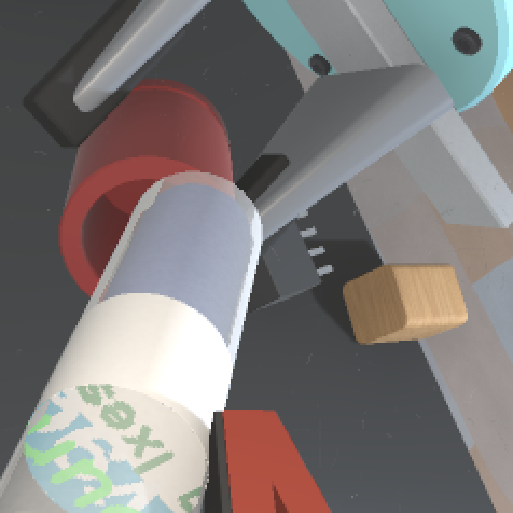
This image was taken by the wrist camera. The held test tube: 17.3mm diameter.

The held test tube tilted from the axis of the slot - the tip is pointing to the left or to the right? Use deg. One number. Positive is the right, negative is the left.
10
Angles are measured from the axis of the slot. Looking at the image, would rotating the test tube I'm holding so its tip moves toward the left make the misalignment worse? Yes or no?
No
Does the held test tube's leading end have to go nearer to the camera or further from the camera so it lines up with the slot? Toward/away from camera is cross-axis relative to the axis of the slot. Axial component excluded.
further
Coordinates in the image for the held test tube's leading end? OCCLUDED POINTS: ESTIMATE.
[197, 229]
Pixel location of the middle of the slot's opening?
[147, 242]
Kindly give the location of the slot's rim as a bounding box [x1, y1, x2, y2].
[80, 179, 215, 300]
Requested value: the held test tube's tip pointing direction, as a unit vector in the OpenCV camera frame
[0.24, -0.56, 0.80]
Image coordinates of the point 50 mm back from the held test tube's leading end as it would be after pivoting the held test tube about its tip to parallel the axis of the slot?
[202, 482]
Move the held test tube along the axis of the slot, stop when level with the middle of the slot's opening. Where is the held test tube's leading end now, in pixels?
[196, 183]
